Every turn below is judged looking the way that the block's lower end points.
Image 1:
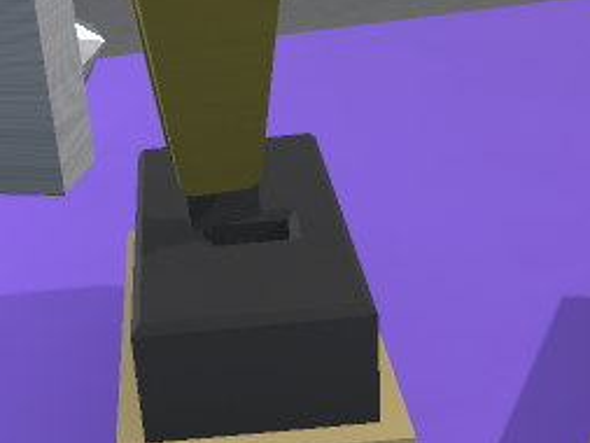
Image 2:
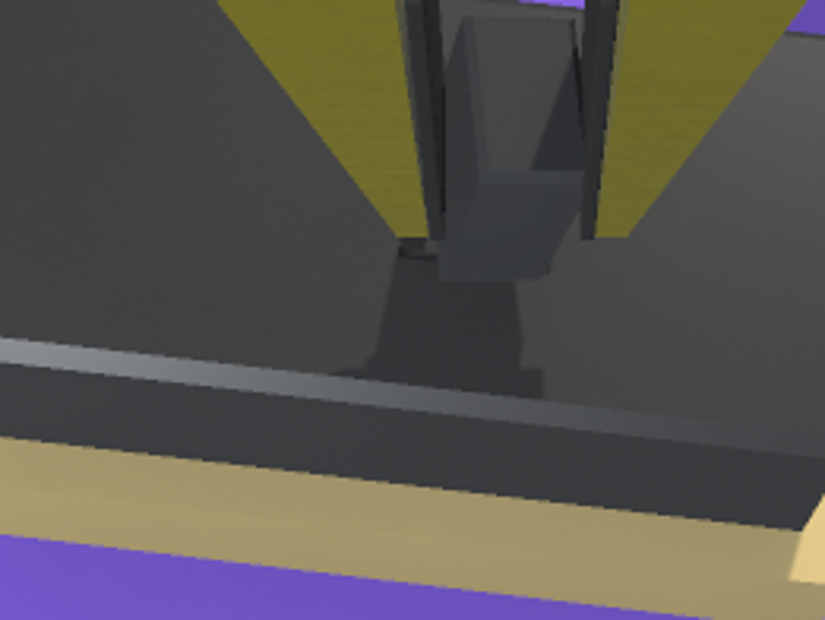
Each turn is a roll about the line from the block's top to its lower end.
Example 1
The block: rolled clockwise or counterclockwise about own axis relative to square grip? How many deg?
counterclockwise, 5.9°

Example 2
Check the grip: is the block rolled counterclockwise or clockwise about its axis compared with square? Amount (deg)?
counterclockwise, 5.9°
